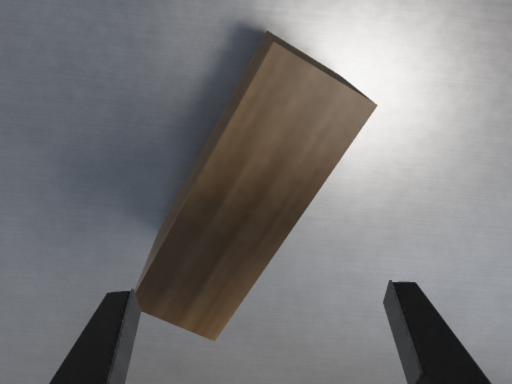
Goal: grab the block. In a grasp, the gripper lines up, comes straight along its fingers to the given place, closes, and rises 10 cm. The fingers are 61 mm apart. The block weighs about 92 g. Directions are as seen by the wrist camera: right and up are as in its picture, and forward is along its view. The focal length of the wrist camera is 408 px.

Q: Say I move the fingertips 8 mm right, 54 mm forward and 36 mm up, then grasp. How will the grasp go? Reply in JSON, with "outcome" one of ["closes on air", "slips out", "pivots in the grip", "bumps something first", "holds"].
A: {"outcome": "bumps something first"}

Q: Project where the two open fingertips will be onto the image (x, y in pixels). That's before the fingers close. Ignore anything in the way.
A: (199, 166) and (360, 160)

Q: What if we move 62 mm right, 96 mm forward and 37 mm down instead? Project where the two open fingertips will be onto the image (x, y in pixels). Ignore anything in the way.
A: (323, 323) and (450, 319)
